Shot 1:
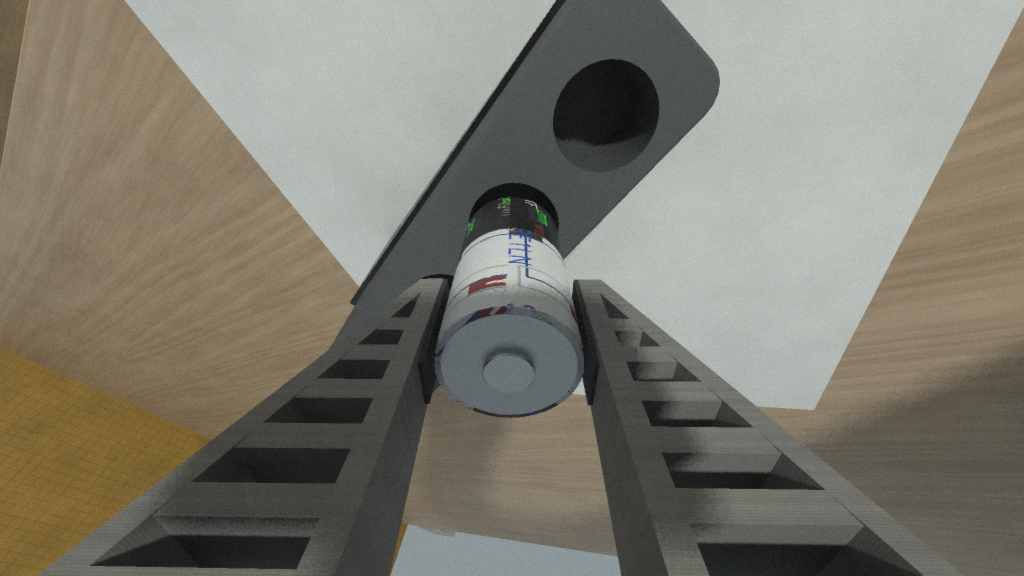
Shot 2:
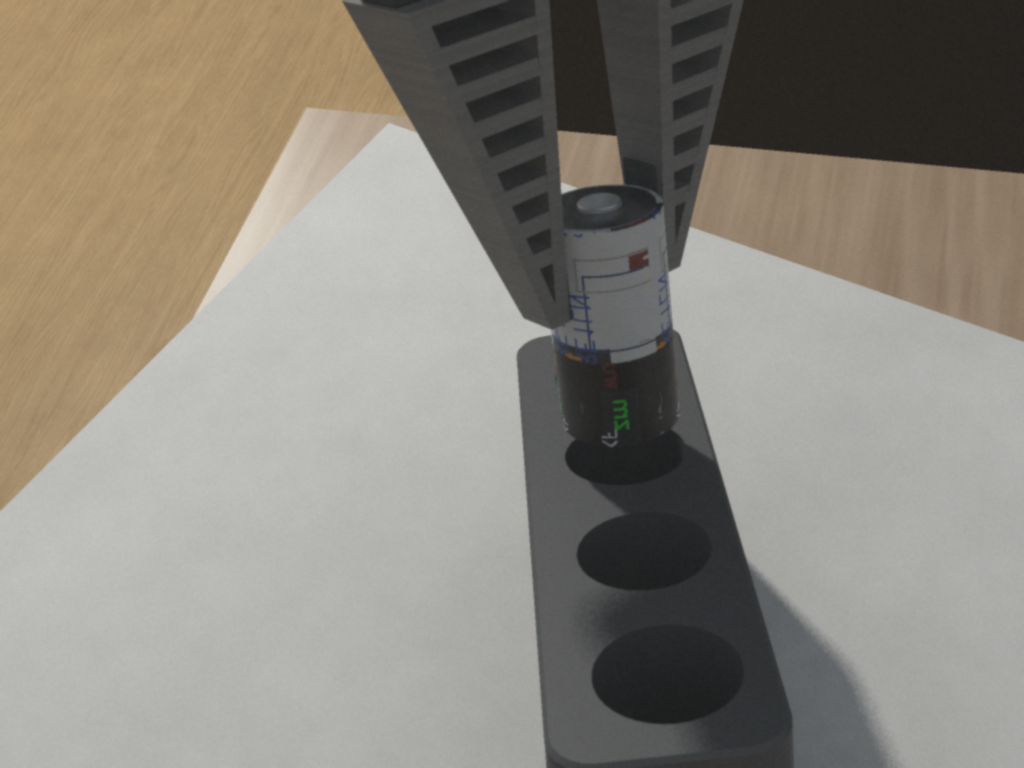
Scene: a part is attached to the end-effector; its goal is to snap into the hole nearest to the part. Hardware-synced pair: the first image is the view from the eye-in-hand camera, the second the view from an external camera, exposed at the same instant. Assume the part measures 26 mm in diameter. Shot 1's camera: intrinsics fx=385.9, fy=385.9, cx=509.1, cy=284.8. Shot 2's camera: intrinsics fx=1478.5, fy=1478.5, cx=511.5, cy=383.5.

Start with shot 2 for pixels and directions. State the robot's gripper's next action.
It's lined up and straight, so guide it straight in.
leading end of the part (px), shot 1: [511, 241]
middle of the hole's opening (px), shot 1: [513, 227]
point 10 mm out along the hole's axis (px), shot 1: [513, 241]
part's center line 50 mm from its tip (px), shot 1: [508, 369]
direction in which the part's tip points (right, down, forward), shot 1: [0.02, -0.53, 0.85]
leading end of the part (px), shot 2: [621, 417]
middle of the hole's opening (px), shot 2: [625, 452]
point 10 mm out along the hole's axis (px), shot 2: [621, 413]
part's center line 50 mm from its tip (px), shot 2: [599, 206]
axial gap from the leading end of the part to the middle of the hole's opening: 9.4 mm
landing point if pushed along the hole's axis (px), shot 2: [624, 453]
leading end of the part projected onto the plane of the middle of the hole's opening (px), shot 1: [512, 227]
